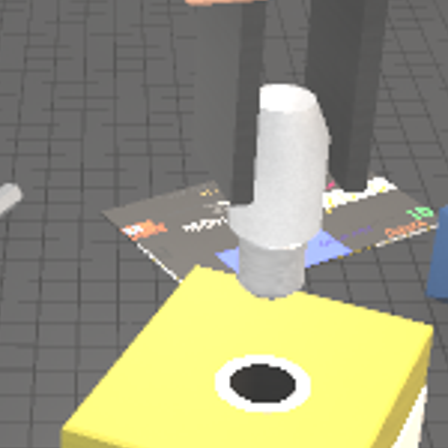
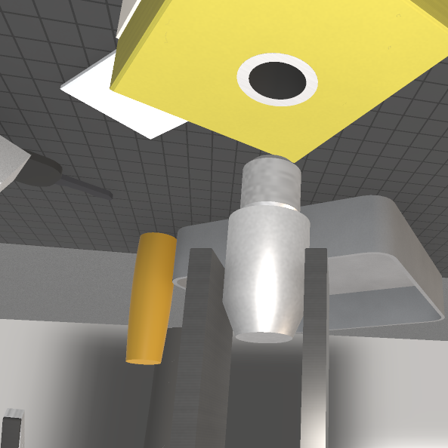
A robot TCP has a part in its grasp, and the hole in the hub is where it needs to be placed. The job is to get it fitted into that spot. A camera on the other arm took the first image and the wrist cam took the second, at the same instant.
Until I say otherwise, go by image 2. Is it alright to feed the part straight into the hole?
Yes. It's lined up and straight, so slide it straight in.
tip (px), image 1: [269, 287]
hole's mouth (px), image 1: [263, 383]
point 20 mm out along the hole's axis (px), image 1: [269, 298]
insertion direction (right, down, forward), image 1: [-0.04, 0.83, 0.56]
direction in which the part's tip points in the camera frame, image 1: [-0.04, 0.83, 0.56]
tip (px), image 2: [272, 165]
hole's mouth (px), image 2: [277, 81]
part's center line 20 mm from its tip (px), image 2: [268, 249]
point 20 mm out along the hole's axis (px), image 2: [274, 155]
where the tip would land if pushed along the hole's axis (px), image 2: [276, 81]
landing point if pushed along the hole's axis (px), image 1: [261, 384]
